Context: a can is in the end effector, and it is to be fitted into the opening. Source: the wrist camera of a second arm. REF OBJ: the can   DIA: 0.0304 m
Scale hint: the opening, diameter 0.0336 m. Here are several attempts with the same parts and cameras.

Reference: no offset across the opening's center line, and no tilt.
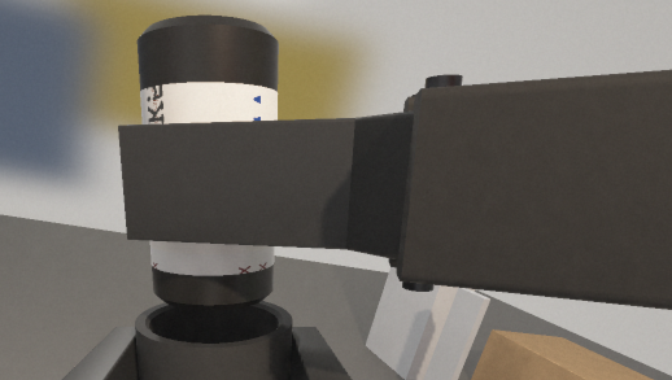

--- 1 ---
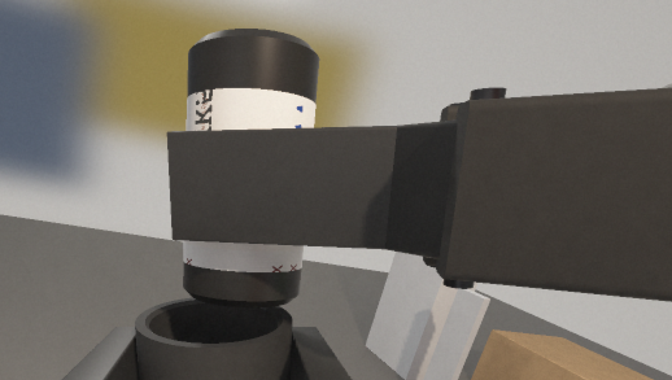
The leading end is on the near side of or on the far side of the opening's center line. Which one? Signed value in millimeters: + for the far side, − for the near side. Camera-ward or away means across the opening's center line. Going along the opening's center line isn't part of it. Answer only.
2.6
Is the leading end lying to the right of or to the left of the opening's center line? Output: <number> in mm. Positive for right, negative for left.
7.0

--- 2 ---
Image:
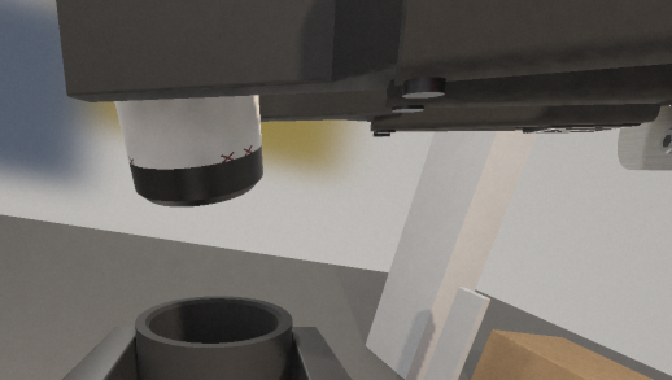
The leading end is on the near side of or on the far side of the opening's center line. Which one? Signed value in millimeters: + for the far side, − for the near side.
1.0
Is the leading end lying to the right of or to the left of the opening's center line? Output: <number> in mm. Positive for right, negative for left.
-2.6

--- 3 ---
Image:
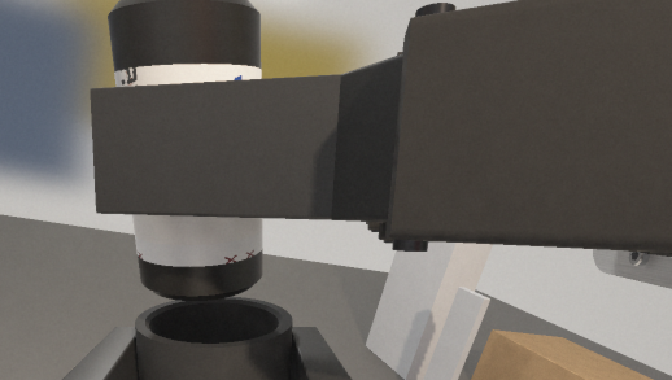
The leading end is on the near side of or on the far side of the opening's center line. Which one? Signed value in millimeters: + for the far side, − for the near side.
-0.4
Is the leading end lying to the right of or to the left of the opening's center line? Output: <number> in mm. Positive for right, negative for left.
-2.8

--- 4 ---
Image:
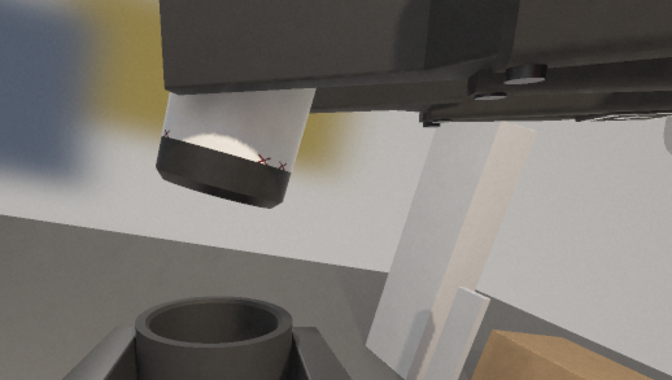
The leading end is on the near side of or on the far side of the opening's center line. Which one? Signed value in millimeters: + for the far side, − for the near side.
-2.0
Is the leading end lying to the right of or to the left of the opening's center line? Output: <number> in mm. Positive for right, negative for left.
1.5

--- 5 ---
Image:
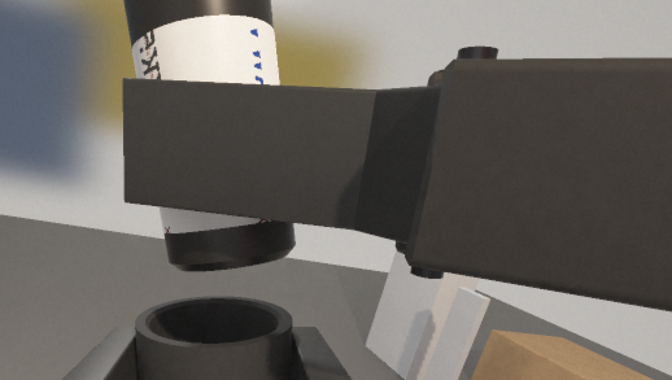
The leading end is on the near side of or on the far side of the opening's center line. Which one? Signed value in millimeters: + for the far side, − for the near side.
-4.6
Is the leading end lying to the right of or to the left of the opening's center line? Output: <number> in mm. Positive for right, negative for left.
4.9

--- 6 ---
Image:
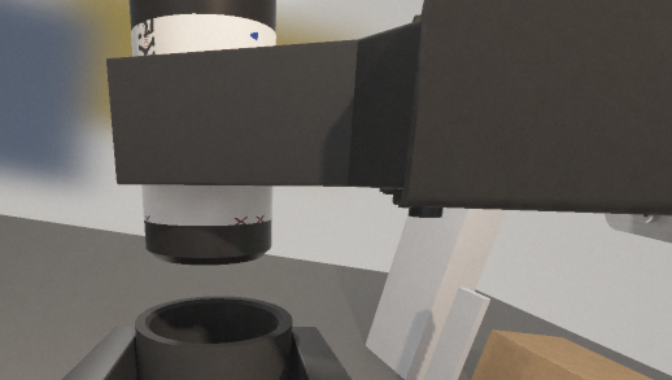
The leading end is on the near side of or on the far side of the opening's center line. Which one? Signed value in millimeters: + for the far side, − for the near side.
-1.3
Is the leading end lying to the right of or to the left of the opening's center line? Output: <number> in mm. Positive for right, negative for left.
-0.9

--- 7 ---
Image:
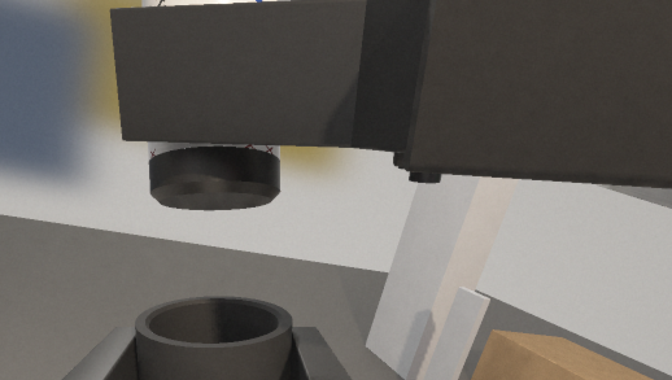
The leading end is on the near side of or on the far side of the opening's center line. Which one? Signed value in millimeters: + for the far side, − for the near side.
-2.1
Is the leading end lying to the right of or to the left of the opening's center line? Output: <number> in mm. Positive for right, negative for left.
1.0
